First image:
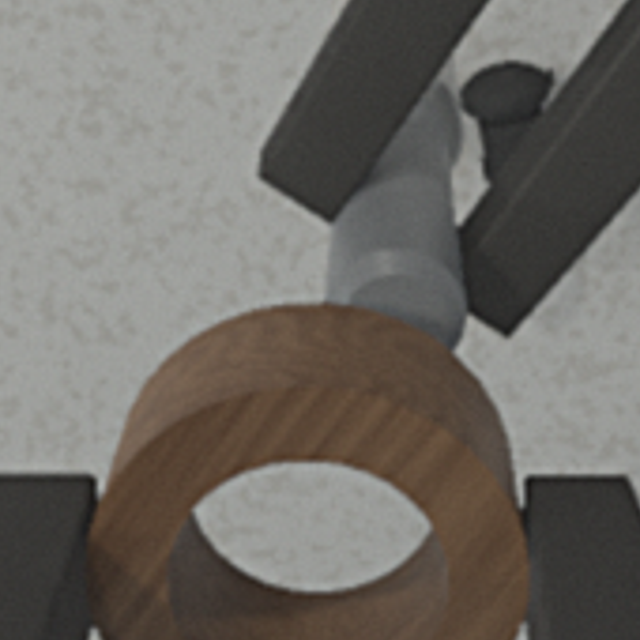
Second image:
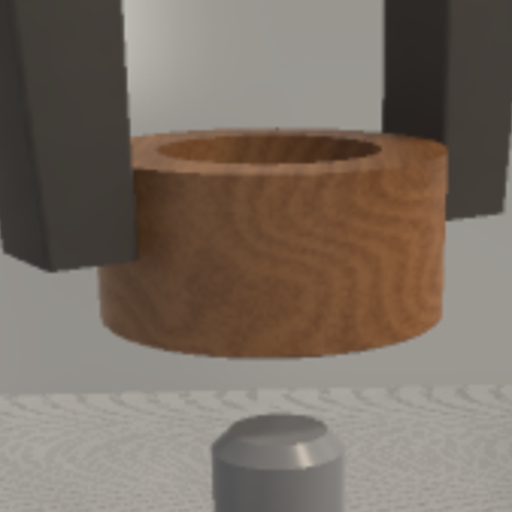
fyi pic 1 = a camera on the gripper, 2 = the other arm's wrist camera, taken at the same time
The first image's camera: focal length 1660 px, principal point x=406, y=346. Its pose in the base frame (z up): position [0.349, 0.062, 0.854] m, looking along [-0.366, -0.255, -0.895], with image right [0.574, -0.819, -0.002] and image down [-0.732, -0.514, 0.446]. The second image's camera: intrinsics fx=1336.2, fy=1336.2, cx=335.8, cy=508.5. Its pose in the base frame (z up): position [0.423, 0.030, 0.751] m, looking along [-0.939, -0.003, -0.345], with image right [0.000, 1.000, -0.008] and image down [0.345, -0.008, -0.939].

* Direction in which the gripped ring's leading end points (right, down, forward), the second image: [0.00, 0.93, 0.38]
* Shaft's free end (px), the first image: x=395, y=323
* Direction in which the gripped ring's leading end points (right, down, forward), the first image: [-0.01, -0.41, 0.91]
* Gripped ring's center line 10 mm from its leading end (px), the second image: x=270, y=221

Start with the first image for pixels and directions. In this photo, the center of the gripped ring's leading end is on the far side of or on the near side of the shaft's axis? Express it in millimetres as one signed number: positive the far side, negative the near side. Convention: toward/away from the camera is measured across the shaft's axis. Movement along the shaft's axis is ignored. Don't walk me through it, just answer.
13

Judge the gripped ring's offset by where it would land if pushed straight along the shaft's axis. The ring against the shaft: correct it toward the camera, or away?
toward the camera
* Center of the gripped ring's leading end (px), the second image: x=272, y=313
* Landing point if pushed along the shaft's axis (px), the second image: x=274, y=387
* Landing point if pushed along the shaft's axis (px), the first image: x=318, y=441
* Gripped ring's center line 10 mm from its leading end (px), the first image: x=311, y=539
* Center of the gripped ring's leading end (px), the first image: x=315, y=483

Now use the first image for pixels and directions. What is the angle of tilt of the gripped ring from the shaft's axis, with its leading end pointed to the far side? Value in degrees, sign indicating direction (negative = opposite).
0
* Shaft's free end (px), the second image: x=277, y=429

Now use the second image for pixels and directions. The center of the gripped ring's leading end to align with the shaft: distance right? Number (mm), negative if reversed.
0
